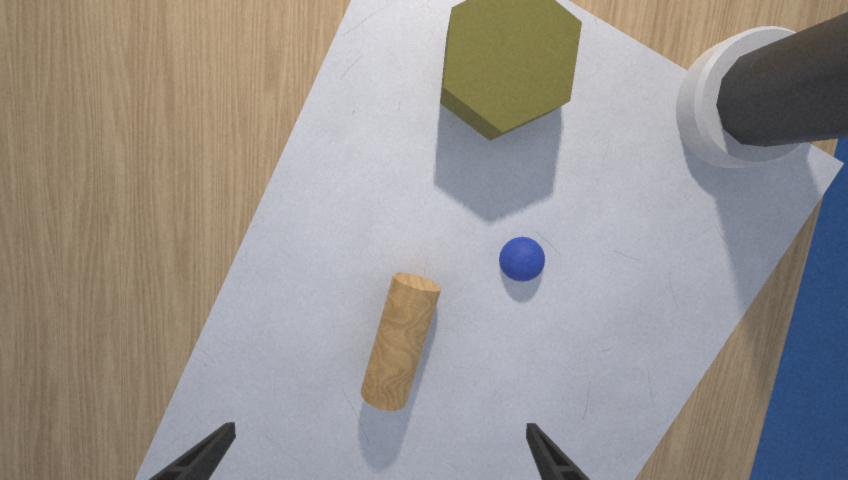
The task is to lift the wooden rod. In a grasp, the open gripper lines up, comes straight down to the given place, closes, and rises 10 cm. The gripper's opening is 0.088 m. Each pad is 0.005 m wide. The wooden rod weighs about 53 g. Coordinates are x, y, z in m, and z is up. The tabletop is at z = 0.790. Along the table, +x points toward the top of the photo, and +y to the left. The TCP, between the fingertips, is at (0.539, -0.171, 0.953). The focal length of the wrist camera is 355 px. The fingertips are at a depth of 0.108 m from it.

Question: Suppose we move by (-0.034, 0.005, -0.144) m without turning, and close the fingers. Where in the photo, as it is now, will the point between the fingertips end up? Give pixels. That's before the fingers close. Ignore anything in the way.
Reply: (396, 338)

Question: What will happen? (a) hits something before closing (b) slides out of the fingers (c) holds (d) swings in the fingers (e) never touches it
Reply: c
